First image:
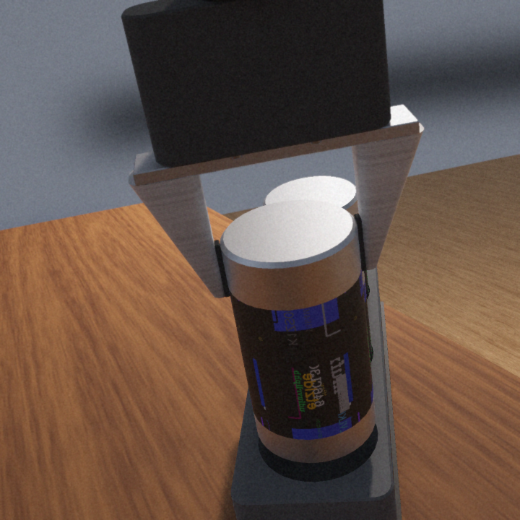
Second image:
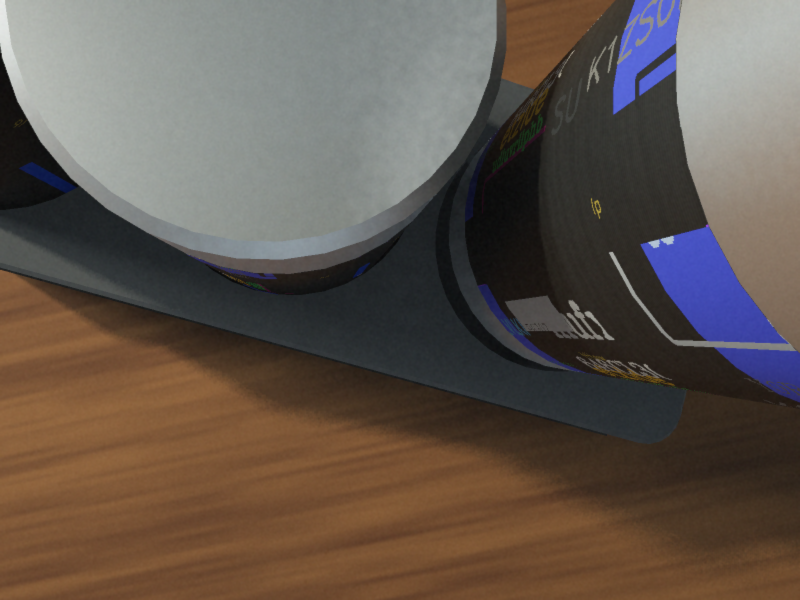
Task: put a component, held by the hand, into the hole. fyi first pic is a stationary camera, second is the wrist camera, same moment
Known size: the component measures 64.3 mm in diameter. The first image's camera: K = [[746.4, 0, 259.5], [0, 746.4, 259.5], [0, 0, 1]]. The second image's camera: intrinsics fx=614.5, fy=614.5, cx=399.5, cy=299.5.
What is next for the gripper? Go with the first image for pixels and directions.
It's lined up and straight, so push it straight in.
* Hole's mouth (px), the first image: [317, 436]
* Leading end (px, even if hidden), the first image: [316, 421]
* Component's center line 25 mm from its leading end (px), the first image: [310, 385]
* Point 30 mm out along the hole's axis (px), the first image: [310, 394]
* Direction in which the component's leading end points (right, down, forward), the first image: [0.15, 0.86, 0.49]
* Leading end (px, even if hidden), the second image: [574, 239]
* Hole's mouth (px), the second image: [557, 246]
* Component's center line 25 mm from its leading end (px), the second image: [624, 221]
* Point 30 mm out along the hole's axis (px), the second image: [611, 228]
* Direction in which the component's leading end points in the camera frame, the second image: [-0.13, 0.05, 0.99]
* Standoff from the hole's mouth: 10.5 mm
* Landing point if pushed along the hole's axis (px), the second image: [558, 244]
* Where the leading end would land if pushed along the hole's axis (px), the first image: [318, 436]
